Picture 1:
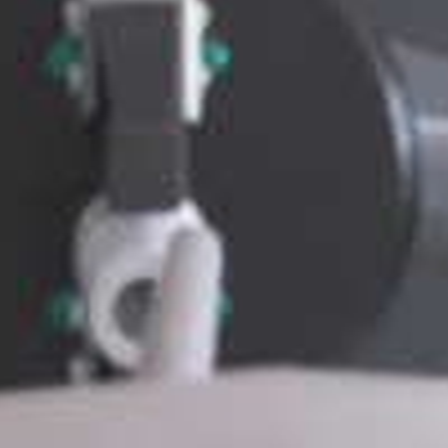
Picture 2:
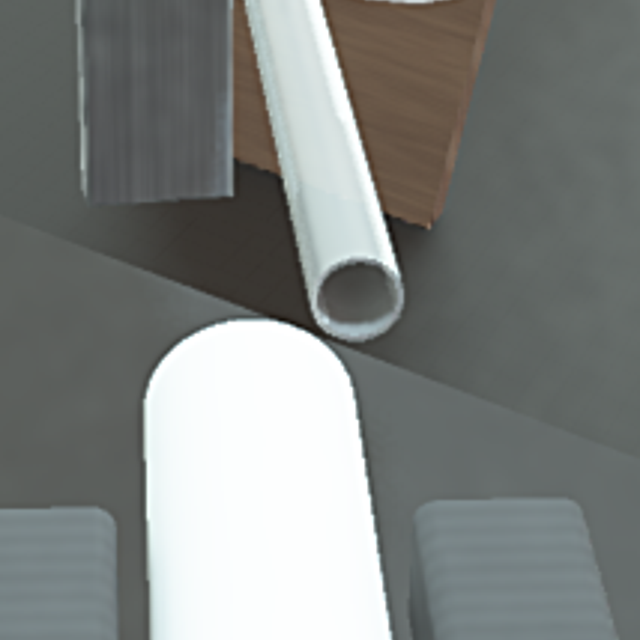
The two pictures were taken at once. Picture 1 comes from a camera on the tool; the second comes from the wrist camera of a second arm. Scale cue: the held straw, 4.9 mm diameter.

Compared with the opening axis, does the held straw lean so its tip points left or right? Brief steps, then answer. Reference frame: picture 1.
Tip at (191, 252)
30 mm back along its center line: (180, 322)
If it were straight, that would be at (207, 311)
The difference has a component of 26.8 px left
At about 13.82 px/mm, that's 26.8 / 13.82 = 1.9 mm
Its rear end leans asin(1.9 / 30) = 4° that way, so its tip points right
Answer: Right

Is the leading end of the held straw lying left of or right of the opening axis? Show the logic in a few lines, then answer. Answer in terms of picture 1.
Tip at (191, 252), opening at (147, 311)
Gap along the axis ≈ 4.2 mm
Pushed straight in, it lands at (189, 245)
Its miss has a component of 42.6 px right
Scale that way ≈ 11.3 px/mm
Offset = 42.6 / 11.3 = 3.8 mm
Answer: Right

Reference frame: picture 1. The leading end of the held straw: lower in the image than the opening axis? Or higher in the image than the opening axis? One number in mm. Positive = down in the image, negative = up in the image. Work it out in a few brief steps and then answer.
Tip at (191, 252), opening at (147, 311)
Gap along the axis ≈ 4.2 mm
Pushed straight in, it lands at (189, 245)
Its miss has a component of 65.9 px up in the image
Scale that way ≈ 11.18 px/mm
Offset = 65.9 / 11.18 = 5.9 mm
Answer: -5.9

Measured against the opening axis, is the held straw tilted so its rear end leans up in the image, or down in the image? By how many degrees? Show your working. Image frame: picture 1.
Tip at (191, 252)
30 mm back along its center line: (180, 322)
If it were straight, that would be at (207, 311)
The difference has a component of 11.0 px down in the image
At about 13.66 px/mm, that's 11.0 / 13.66 = 0.8 mm
Its rear end leans asin(0.8 / 30) = 2° that way, so its tip points up in the image
Answer: Down, 2°
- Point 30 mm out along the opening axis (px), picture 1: (153, 380)
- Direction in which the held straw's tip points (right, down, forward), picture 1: [0.07, -0.11, 0.99]
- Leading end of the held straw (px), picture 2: (357, 299)
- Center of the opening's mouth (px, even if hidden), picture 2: (248, 406)
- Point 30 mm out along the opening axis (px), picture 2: (225, 146)
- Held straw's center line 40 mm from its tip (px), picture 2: (289, 33)
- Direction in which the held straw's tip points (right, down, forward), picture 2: [0.04, 0.45, -0.89]
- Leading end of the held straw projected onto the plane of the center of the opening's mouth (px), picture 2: (364, 340)

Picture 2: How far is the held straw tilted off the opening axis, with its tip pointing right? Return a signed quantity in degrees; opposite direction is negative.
2

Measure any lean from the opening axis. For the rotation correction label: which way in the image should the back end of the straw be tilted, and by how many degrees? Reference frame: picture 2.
Right, 2°
